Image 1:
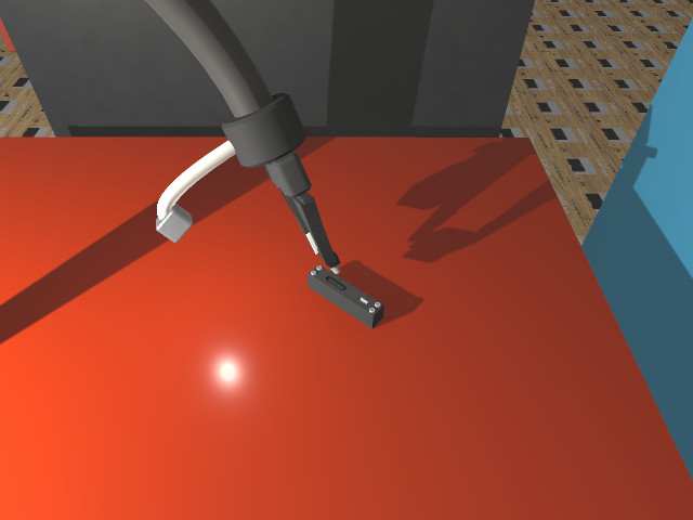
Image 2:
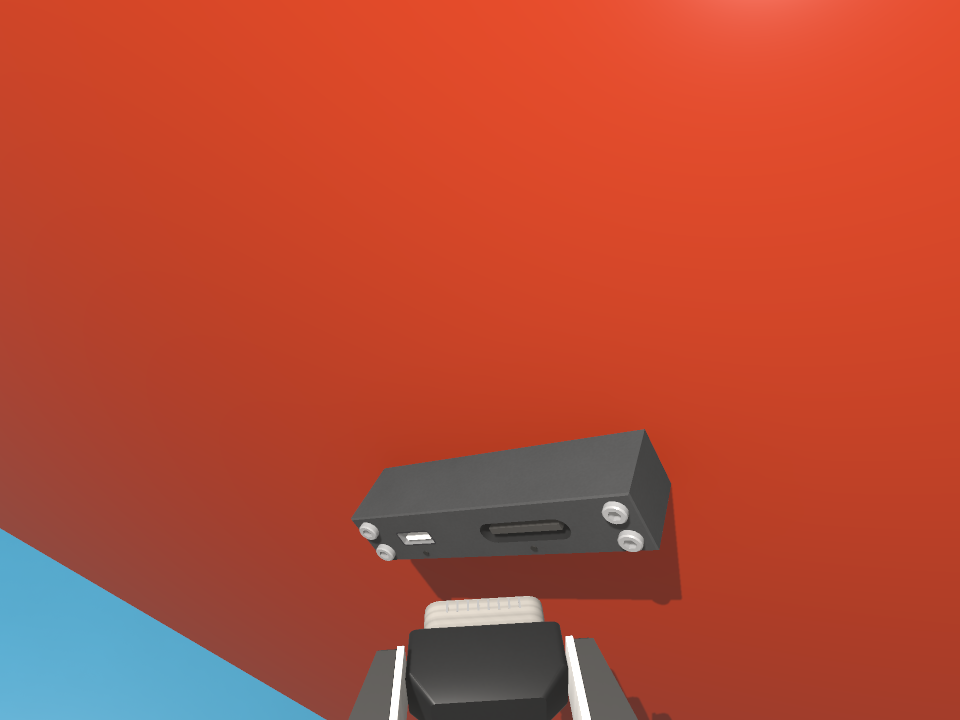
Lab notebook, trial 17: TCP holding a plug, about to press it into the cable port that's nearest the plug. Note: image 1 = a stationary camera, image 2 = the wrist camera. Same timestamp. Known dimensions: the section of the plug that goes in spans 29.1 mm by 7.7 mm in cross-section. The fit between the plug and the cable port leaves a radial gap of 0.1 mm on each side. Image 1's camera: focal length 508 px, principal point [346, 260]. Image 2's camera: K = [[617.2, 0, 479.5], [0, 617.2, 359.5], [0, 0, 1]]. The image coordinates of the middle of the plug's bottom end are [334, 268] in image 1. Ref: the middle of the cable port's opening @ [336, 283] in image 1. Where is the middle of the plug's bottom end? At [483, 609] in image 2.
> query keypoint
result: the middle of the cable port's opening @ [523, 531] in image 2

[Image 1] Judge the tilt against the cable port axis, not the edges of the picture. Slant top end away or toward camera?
toward

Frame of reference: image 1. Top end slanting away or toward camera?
away

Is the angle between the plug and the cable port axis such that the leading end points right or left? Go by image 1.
Right

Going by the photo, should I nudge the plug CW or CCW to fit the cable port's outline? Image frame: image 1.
Nudge it 25° CCW.

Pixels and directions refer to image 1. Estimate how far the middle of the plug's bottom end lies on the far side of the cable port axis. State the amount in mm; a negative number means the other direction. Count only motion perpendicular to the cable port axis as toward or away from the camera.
-2

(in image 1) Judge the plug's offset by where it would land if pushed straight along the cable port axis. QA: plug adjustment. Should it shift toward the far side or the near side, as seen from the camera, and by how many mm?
Far side, 2 mm

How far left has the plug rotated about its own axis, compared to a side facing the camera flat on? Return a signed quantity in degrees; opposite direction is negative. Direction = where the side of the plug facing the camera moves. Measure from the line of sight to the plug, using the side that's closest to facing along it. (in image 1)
-9

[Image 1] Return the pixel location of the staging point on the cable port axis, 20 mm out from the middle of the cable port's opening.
[336, 271]

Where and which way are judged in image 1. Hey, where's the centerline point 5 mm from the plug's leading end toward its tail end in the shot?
[332, 265]

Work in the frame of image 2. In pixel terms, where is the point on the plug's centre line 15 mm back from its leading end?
[486, 660]

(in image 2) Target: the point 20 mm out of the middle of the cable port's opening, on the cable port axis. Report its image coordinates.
[499, 591]

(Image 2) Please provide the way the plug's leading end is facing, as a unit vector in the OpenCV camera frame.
[-0.03, -0.38, 0.92]

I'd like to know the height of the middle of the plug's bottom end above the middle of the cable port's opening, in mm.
27

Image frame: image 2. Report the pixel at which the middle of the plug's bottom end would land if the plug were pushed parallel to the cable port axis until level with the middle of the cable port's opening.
[518, 524]

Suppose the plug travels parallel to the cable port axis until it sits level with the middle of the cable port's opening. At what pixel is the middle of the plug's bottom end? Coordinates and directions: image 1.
[334, 284]

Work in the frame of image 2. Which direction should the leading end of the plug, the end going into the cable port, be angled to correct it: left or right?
right

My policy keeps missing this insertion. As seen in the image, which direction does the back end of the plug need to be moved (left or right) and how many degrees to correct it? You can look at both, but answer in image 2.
Left, 19 degrees
